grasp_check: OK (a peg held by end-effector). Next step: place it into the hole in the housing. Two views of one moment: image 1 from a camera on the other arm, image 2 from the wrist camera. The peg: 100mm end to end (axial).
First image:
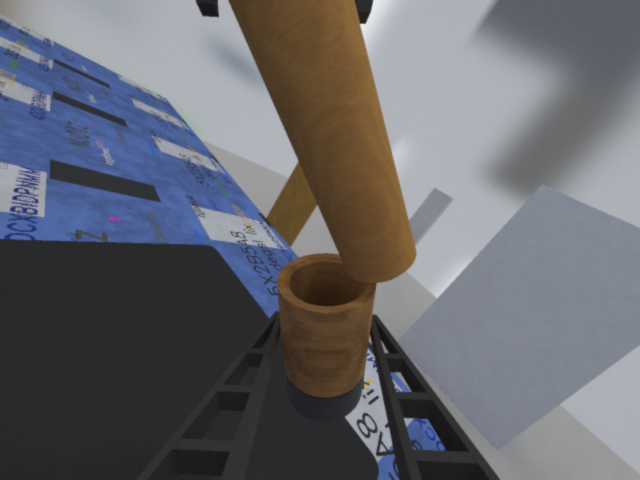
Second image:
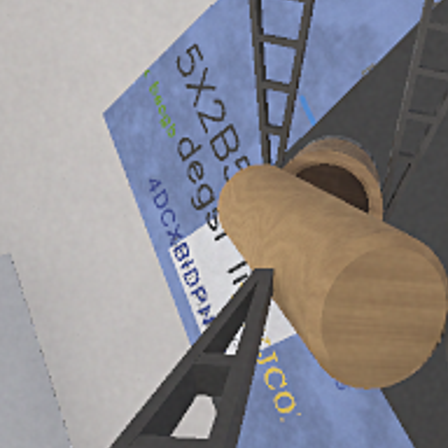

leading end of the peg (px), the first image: (380, 261)
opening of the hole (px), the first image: (326, 277)
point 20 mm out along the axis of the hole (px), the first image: (327, 233)
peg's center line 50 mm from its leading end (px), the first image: (337, 135)
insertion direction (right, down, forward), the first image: [-0.01, 0.89, 0.46]
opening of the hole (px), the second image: (324, 208)
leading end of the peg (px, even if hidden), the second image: (259, 205)
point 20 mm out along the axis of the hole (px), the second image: (320, 221)
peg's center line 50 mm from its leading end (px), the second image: (302, 243)
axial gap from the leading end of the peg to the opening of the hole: 7.1 mm
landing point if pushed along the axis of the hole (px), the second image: (262, 201)
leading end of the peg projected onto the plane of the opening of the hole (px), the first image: (378, 276)
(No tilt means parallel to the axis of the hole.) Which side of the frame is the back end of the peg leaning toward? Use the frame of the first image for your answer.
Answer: Left
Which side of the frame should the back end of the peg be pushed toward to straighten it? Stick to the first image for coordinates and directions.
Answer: Right
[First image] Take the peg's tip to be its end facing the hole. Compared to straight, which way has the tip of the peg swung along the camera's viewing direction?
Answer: Away from the camera
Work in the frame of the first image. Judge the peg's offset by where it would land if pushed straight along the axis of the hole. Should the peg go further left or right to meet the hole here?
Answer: left
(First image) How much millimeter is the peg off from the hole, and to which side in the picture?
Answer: 20.8 mm to the right
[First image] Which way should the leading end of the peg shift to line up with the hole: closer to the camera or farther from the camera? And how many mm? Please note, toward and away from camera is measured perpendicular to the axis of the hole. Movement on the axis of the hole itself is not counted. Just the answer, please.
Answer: closer, 4.6 mm
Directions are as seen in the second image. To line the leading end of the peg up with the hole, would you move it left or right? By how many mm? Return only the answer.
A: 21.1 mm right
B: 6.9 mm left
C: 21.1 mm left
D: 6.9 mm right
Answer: A
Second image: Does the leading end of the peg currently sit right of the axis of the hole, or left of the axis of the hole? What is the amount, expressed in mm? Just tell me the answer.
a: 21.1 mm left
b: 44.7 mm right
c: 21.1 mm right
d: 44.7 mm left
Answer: a
